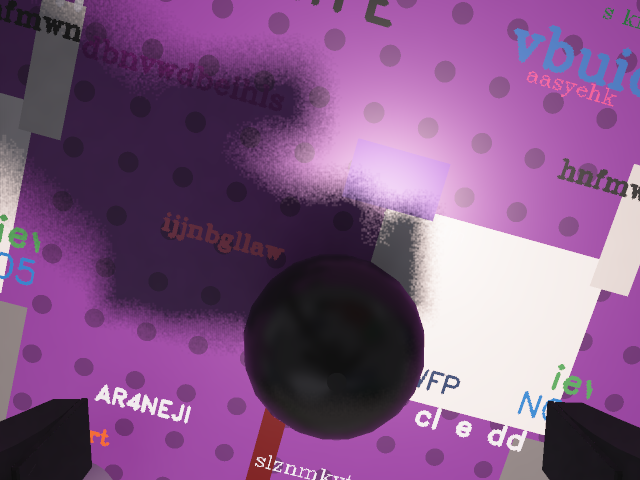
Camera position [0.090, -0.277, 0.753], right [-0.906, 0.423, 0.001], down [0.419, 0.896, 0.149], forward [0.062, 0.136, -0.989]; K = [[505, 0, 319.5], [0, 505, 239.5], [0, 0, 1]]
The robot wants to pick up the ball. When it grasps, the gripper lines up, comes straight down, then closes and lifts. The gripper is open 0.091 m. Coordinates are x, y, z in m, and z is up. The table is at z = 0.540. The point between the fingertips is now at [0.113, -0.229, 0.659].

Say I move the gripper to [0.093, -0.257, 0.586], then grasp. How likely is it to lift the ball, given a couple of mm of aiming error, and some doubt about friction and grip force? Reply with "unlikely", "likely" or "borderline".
unlikely

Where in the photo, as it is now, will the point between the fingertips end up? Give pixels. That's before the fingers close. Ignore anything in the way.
[335, 222]

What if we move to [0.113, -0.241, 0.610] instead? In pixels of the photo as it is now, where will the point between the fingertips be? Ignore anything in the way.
[300, 310]

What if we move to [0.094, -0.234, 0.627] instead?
[375, 323]

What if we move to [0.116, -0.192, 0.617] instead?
[362, 467]

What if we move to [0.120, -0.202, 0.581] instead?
[332, 388]

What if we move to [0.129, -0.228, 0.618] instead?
[267, 384]
